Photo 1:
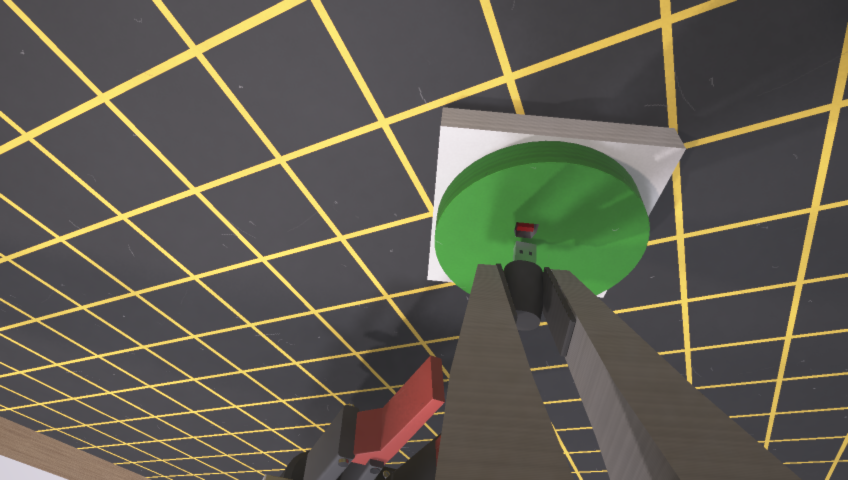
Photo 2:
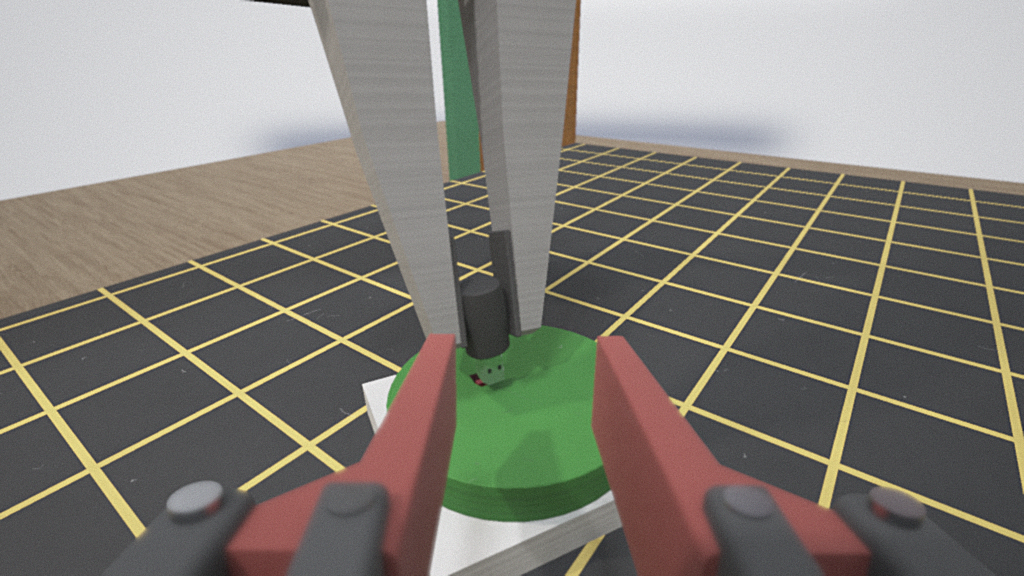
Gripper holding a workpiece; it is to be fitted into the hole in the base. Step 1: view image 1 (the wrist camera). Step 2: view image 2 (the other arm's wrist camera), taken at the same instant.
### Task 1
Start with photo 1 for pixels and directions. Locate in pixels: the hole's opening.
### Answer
(525, 230)
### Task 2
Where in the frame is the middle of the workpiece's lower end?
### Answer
(524, 248)
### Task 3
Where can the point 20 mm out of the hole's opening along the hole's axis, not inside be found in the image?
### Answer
(529, 268)
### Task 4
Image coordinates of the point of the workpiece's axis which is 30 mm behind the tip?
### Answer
(521, 309)
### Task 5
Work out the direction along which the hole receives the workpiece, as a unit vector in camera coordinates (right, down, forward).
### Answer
[0.09, -0.71, 0.70]
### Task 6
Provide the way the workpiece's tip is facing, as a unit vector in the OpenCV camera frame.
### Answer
[0.19, -0.70, 0.69]
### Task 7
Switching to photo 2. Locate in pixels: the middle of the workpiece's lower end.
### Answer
(492, 376)
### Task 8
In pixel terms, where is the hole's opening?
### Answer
(484, 378)
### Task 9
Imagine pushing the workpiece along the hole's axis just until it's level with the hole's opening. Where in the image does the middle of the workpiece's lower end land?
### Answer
(492, 387)
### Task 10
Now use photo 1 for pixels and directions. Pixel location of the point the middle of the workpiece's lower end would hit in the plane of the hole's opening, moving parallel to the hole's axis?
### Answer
(523, 240)
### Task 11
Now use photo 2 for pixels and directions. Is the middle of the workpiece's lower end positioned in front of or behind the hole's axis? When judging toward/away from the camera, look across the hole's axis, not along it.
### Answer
In front
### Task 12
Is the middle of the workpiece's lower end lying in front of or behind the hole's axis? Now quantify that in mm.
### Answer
In front, 5.3 mm
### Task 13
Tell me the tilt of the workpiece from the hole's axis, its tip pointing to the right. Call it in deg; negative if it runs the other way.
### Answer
+5
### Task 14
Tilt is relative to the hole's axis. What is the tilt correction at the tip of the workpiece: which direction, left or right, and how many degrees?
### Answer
Left, 5°
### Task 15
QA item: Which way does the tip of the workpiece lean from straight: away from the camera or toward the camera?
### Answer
The tip leans 2° away from the camera.
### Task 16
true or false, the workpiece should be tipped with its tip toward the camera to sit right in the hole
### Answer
true
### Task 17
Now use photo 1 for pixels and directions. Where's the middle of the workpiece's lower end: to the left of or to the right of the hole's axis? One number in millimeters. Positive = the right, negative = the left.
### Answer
-1.2
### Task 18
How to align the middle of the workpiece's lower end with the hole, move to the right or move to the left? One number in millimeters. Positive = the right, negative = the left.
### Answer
+1.2
